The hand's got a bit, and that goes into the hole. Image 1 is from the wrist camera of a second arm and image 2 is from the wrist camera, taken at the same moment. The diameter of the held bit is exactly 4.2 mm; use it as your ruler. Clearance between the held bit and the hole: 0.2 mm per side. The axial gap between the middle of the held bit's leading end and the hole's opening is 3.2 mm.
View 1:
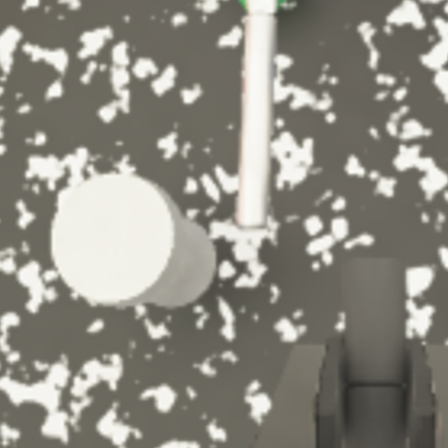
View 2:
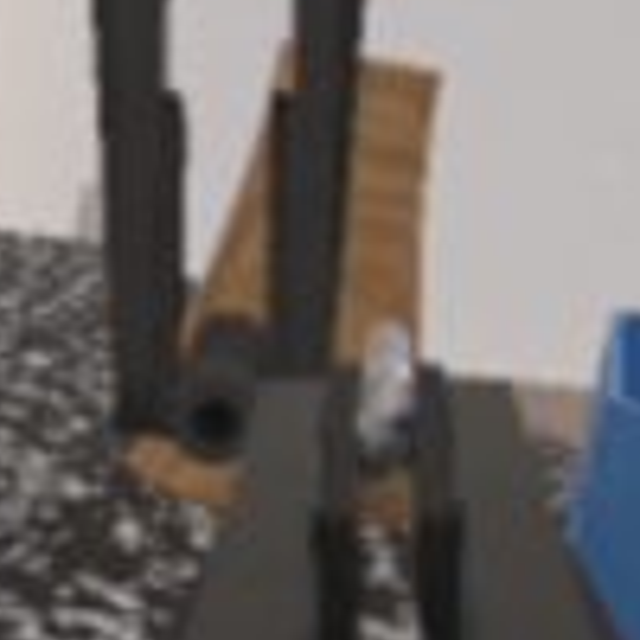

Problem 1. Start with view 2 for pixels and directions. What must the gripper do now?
Swing the bit's tail end 2.1° to the right and 2.9° toward the bottom of the picture, pivoting on its leading end. Move the bit 17.0 mm to the left and 8.5 mm toward the bottom of the picture. Then guide it straight in.
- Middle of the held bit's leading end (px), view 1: (252, 229)
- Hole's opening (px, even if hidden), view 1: (375, 263)
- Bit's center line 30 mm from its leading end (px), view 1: (261, 13)
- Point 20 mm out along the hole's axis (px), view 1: (375, 127)
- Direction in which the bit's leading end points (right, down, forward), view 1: [-0.04, 1.00, -0.05]
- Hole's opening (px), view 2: (215, 422)
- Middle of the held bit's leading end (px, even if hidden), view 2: (387, 343)
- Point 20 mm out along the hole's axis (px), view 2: (206, 467)
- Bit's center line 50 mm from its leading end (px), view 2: (386, 424)
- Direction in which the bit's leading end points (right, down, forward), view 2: [0.03, -0.11, 0.99]
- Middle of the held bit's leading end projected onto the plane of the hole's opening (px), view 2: (386, 338)
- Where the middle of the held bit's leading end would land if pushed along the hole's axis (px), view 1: (251, 251)
